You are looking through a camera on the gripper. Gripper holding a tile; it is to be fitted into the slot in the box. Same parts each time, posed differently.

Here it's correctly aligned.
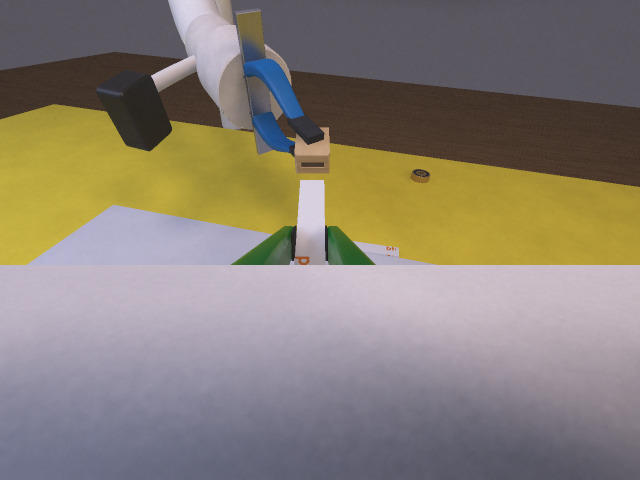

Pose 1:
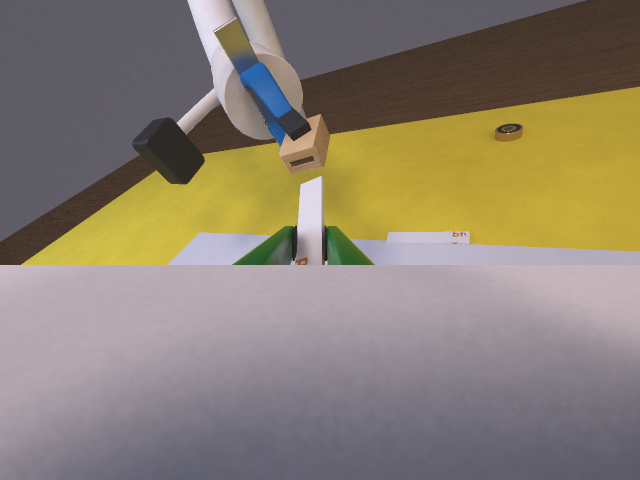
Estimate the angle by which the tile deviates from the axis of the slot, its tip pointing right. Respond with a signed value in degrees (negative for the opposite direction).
-7

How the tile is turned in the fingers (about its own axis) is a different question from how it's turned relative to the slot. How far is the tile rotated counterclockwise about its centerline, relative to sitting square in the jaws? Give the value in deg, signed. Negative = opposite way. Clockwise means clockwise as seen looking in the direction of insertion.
27
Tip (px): [312, 181]
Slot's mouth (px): [302, 161]
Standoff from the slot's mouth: 1.2 mm

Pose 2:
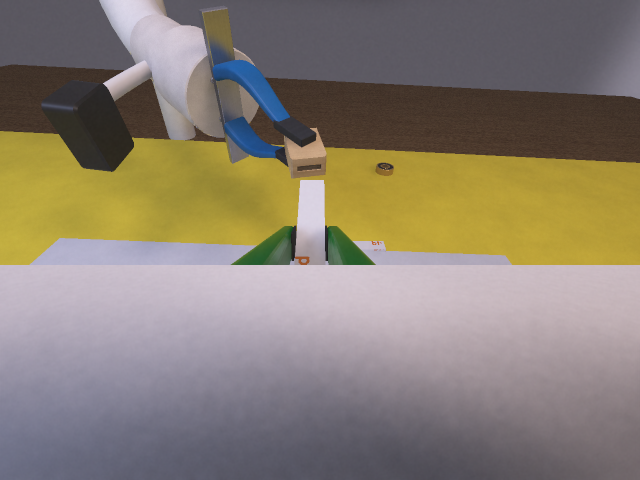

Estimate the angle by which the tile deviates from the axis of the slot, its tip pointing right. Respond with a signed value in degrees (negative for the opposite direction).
12

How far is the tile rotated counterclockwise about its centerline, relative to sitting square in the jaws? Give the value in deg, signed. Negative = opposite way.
0
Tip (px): [312, 181]
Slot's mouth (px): [309, 168]
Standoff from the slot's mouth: 10.0 mm

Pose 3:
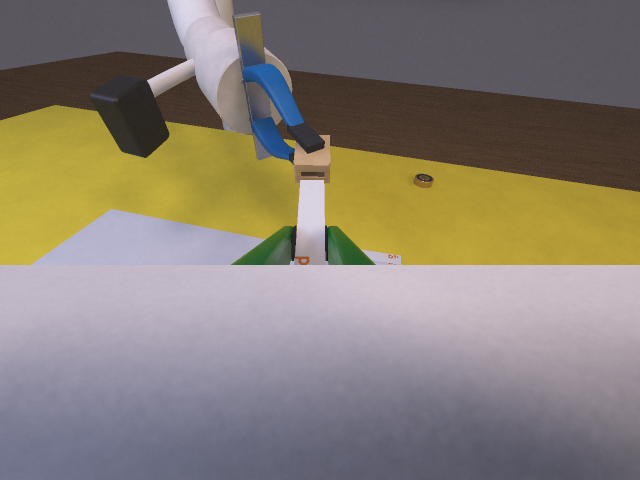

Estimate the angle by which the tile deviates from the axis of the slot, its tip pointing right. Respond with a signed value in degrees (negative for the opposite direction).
-1

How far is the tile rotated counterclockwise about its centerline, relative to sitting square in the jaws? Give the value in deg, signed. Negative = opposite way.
0
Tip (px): [312, 181]
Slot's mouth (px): [312, 174]
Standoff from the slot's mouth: 7.8 mm

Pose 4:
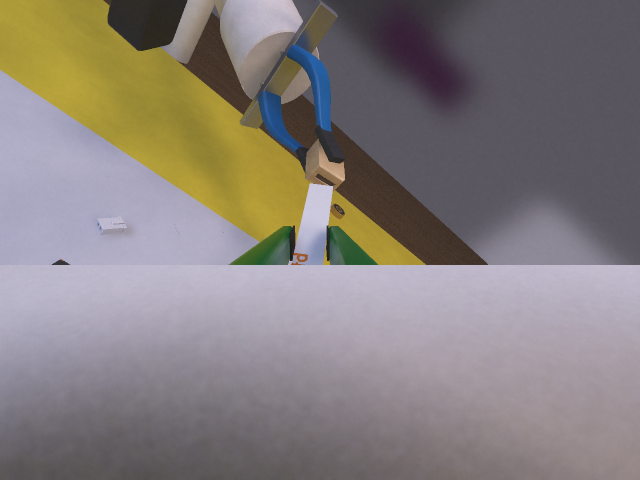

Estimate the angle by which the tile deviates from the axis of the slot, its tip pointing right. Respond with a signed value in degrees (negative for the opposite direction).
6

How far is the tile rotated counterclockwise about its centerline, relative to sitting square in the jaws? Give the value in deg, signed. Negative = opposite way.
-4
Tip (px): [321, 186]
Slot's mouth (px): [325, 180]
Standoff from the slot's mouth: 19.4 mm

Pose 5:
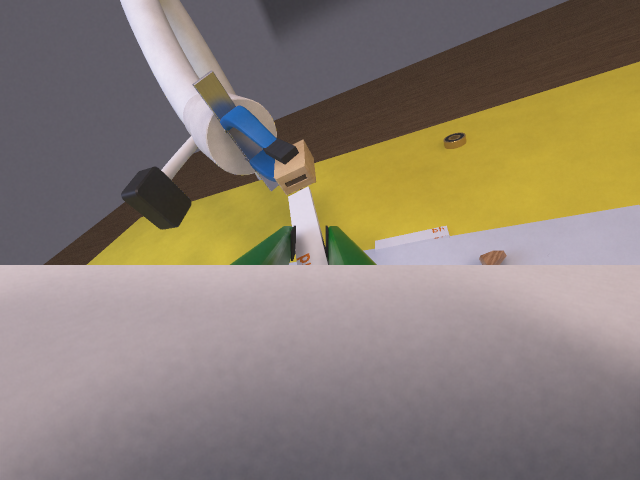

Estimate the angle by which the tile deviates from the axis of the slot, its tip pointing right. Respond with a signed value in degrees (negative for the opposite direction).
-5

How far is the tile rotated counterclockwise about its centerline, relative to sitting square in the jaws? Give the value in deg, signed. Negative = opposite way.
25
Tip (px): [299, 193]
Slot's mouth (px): [295, 181]
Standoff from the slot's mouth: 9.3 mm

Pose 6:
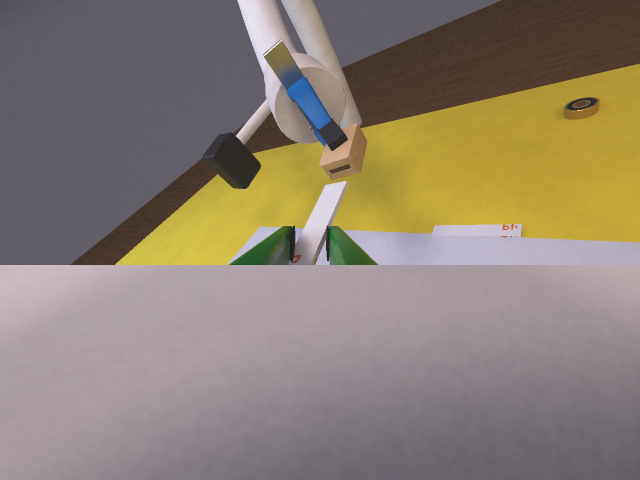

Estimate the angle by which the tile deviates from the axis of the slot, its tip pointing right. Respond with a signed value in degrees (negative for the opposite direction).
6

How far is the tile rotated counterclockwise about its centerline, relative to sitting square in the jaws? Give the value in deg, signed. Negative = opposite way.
26
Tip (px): [337, 184]
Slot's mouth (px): [340, 169]
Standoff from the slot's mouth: 17.6 mm

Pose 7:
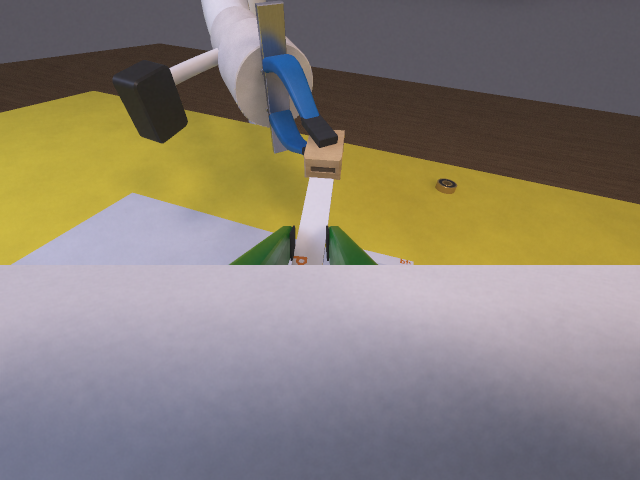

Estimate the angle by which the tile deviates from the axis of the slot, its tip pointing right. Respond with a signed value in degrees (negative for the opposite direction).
0

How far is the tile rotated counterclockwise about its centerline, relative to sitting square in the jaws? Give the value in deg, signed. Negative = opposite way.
0
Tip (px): [321, 179]
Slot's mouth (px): [322, 170]
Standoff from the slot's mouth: 5.5 mm
